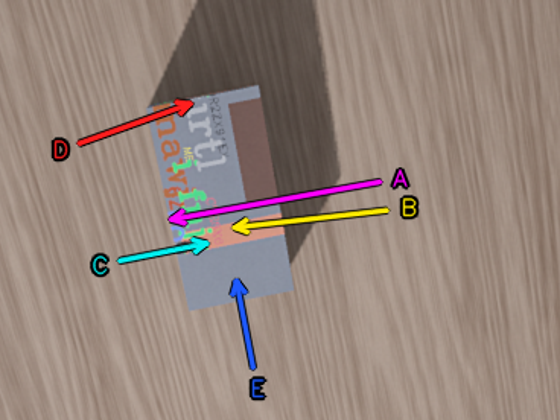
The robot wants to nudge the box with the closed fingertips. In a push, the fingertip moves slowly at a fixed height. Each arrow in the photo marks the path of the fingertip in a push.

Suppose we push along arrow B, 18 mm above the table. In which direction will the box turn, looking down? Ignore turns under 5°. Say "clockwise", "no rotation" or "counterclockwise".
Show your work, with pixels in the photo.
The push goes from [386, 210] to [234, 227].
In the photo, it goes mostly left.
The center of mass is at [220, 197].
The push's line passes below the center of mass.
Pushing left, below the center of mass, turns it clockwise.
Answer: clockwise
